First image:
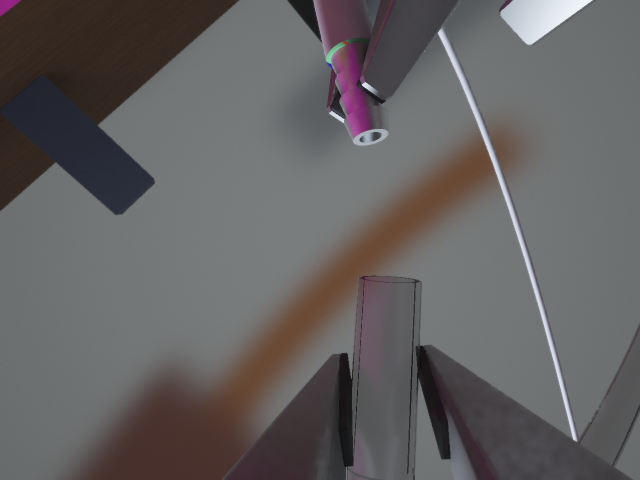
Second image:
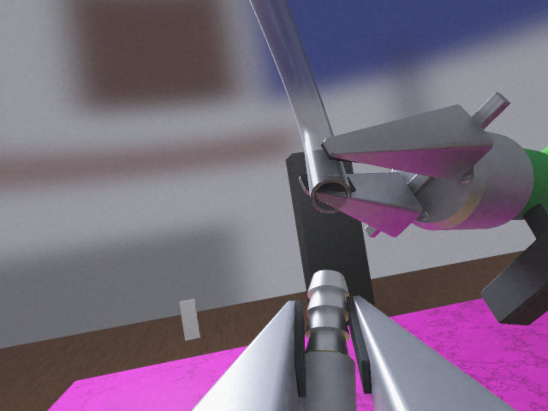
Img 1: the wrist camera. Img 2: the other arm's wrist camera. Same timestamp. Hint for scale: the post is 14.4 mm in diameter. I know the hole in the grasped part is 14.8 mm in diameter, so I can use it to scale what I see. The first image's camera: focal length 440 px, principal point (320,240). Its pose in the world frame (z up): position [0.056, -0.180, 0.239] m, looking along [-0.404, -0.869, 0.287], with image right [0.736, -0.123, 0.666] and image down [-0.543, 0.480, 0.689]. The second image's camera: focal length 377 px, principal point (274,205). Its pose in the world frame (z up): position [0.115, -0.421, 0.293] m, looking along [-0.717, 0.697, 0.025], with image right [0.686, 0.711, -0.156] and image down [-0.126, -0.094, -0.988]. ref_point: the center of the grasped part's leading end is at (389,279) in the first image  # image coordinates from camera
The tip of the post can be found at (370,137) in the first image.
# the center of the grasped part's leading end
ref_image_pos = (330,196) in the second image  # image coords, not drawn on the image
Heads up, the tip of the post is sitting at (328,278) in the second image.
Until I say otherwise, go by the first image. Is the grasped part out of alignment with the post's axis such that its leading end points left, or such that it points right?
Right
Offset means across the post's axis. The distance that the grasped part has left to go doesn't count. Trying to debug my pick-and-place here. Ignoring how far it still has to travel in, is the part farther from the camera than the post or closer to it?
Closer
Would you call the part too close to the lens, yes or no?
Yes
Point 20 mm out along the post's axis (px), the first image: (384,197)
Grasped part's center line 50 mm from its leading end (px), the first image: (380,466)
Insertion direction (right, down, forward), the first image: [-0.19, -0.96, 0.20]
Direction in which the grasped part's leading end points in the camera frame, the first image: [0.08, -0.98, 0.18]
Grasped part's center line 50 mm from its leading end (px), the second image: (320,148)
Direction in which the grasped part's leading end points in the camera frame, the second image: [-0.01, 0.56, -0.83]
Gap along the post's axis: 45 mm
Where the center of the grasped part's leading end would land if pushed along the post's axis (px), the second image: (329,285)
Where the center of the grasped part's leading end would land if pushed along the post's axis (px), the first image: (357,136)
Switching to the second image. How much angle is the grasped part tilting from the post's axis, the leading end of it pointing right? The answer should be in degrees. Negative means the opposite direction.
7
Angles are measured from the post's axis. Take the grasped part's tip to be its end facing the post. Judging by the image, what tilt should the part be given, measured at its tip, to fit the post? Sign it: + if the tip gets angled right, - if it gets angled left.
-7°
